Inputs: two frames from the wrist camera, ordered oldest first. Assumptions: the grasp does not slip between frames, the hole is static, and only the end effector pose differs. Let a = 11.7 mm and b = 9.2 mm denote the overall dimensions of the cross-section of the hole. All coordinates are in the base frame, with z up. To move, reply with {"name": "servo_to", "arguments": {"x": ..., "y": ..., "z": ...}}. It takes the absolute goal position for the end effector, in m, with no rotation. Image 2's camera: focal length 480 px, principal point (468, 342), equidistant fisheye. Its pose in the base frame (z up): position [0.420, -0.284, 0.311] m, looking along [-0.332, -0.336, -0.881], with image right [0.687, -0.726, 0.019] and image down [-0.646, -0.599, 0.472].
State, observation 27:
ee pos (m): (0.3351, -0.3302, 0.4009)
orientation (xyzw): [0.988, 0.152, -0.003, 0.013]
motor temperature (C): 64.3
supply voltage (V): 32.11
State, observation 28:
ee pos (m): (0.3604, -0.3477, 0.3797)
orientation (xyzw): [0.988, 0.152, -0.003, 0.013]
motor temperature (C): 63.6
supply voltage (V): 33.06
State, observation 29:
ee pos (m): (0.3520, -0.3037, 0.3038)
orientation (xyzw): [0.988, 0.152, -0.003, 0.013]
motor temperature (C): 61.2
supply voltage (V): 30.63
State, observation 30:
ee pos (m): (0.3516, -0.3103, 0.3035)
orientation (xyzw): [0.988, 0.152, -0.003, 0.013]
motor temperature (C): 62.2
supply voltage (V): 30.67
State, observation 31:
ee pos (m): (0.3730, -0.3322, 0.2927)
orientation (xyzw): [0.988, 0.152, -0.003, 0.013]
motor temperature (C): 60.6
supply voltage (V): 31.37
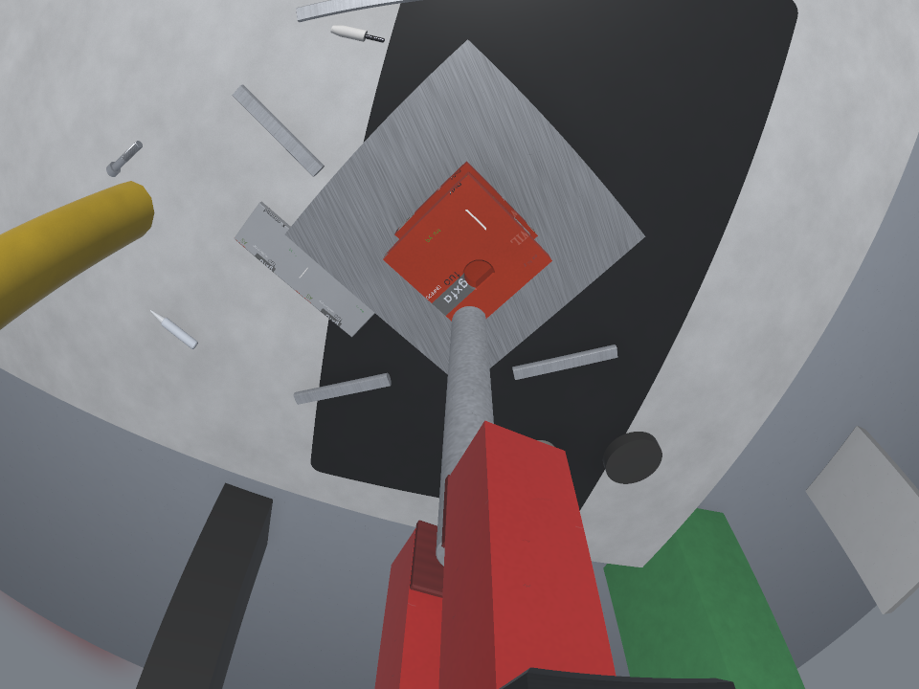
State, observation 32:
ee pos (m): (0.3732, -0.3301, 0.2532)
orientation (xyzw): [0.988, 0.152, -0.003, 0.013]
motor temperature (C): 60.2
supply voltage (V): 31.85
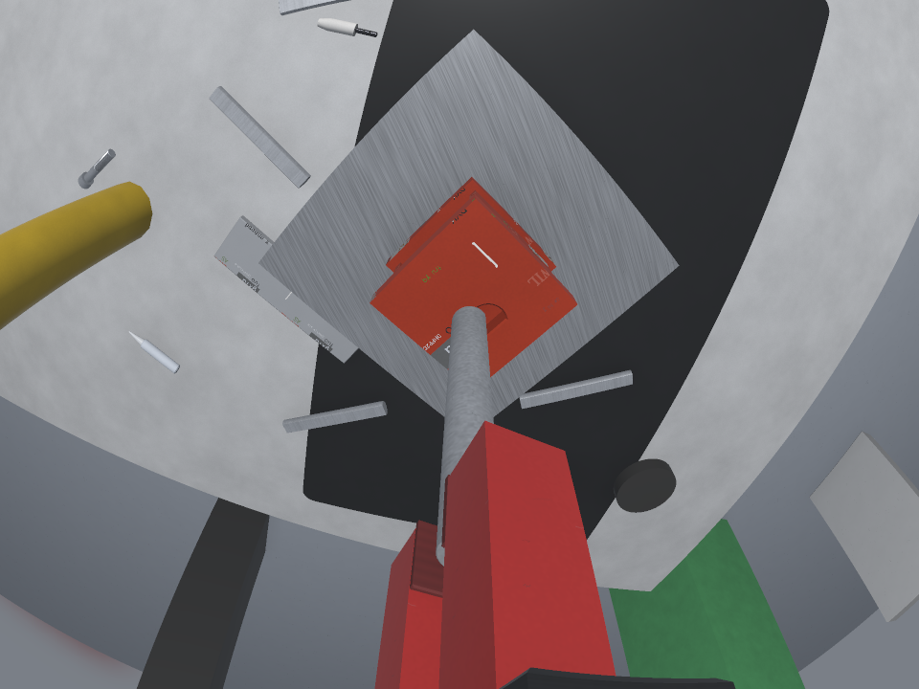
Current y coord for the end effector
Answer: -0.3301
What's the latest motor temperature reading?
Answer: 60.2 C
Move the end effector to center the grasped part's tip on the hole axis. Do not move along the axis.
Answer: {"name": "servo_to", "arguments": {"x": 0.3773, "y": -0.3344, "z": 0.2532}}
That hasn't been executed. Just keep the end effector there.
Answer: {"name": "servo_to", "arguments": {"x": 0.3732, "y": -0.3301, "z": 0.2532}}
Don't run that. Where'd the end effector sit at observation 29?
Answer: (0.3520, -0.3037, 0.3038)
